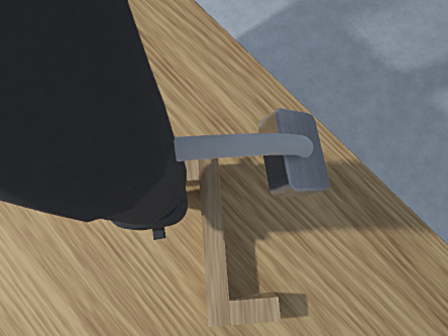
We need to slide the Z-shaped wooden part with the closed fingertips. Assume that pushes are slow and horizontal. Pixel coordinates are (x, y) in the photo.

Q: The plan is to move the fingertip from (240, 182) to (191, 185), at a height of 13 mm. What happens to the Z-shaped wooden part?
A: It slides, and turns counterclockwise by about 20° (seen from above).

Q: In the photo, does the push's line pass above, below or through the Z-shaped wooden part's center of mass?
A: Above it

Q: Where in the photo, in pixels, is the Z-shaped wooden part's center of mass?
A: (213, 237)

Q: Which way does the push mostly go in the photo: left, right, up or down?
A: left
